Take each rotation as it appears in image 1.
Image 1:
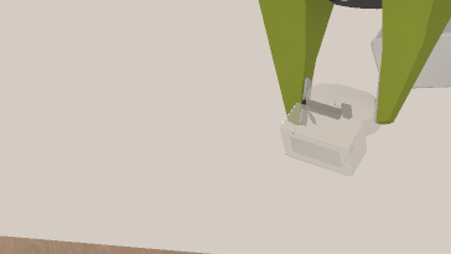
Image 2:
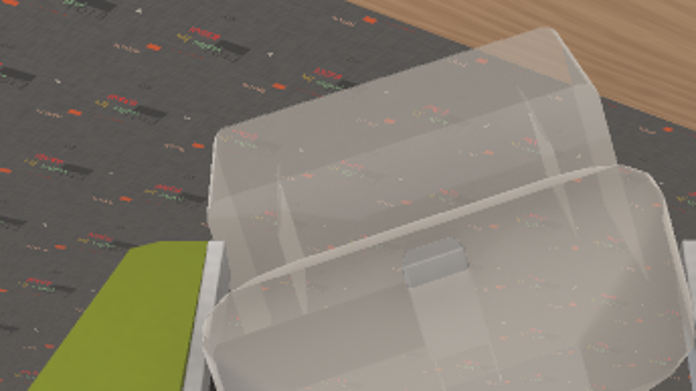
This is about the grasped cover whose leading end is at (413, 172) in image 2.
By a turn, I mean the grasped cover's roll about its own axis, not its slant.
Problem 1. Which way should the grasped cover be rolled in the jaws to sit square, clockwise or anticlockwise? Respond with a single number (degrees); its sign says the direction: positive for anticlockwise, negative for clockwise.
15
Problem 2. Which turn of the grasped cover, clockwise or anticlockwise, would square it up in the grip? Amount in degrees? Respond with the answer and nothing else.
15° anticlockwise
